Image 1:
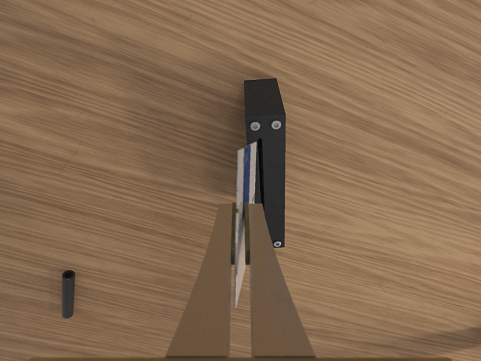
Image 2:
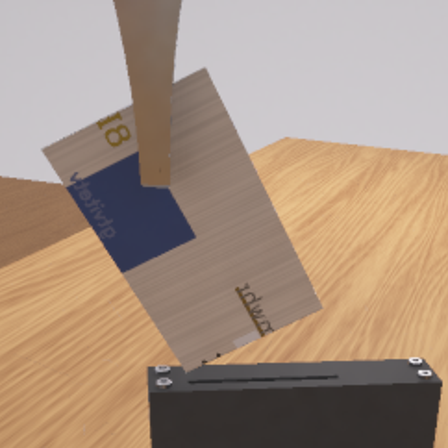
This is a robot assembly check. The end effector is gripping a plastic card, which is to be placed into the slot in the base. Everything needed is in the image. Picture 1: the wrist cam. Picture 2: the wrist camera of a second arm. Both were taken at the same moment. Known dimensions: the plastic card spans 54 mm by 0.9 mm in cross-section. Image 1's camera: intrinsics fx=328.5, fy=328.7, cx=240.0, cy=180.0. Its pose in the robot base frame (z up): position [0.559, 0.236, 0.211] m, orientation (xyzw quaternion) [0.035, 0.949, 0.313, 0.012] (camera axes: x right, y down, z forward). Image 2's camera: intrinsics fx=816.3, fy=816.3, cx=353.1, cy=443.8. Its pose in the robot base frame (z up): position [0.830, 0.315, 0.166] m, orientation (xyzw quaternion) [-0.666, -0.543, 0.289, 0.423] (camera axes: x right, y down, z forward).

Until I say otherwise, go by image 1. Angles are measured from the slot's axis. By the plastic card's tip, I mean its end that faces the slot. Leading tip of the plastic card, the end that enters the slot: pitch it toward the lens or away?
Toward the lens
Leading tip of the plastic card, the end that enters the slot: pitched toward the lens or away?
Away
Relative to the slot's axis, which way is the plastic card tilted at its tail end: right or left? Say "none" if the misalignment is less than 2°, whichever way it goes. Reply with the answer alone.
Left
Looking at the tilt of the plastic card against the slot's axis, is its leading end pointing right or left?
Right
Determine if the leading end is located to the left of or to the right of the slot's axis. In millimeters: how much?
Left, 5 mm
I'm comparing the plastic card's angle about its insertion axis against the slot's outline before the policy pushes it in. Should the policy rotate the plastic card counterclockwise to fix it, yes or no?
Yes.
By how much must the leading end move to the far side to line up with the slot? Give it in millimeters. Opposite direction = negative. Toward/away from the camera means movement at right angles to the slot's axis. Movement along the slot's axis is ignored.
5
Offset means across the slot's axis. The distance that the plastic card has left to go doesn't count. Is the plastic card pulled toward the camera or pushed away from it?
pulled
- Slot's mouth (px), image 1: (261, 176)
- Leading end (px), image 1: (254, 187)
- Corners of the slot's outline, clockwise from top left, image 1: (257, 139), (261, 138), (264, 209), (261, 209)
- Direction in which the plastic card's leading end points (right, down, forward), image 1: [0.11, -0.15, 0.98]
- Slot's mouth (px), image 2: (265, 379)
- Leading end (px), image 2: (254, 340)
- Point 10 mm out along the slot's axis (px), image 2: (265, 354)
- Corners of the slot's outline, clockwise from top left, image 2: (188, 380), (337, 375), (338, 378), (189, 383)
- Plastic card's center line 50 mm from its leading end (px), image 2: (184, 216)
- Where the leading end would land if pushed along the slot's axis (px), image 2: (253, 385)
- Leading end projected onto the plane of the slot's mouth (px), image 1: (253, 171)
